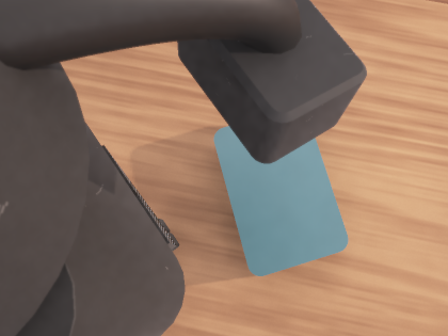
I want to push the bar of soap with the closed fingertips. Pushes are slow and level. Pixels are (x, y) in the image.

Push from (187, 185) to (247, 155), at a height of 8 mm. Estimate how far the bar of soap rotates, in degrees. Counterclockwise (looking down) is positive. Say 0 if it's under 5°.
-23
